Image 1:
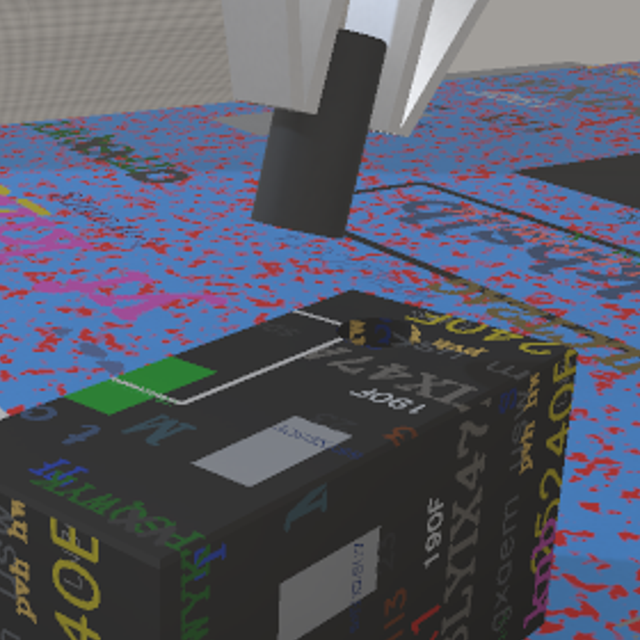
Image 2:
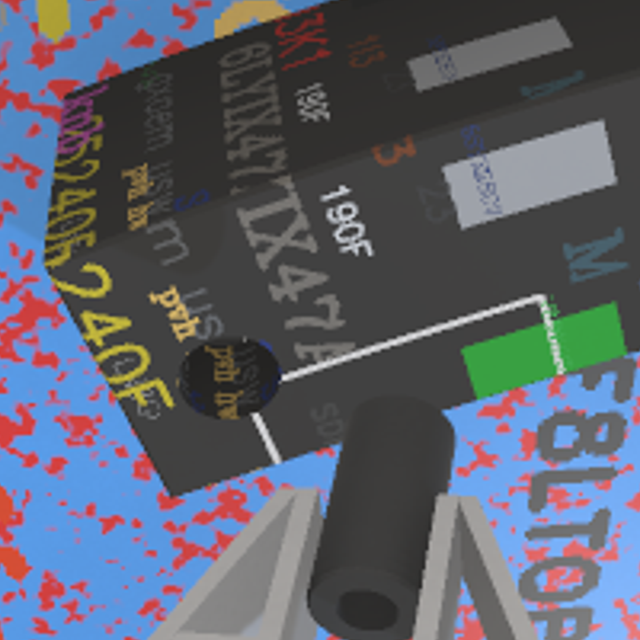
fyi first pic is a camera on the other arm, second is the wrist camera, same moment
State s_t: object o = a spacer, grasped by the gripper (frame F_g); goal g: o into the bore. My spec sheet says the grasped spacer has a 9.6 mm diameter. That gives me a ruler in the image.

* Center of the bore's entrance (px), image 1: [380, 332]
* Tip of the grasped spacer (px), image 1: [297, 229]
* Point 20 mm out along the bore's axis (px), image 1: [391, 155]
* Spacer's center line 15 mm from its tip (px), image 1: [330, 79]
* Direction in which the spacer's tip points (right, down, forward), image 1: [-0.20, 0.96, 0.19]
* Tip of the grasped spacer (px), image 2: [400, 435]
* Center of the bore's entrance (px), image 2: [229, 379]
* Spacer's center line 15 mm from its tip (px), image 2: [375, 567]
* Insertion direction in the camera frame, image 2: [-0.19, -0.73, 0.66]
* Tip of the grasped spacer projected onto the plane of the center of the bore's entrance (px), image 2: [378, 337]
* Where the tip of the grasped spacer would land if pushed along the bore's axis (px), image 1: [292, 364]
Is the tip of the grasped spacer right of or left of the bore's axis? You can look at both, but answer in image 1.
Left
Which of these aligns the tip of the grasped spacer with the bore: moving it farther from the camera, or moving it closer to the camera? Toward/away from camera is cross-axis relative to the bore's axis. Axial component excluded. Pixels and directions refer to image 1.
Farther
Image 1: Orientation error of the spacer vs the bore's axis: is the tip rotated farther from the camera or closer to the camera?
Closer
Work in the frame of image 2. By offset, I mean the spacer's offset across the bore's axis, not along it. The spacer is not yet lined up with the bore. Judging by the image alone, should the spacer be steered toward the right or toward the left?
Toward the left
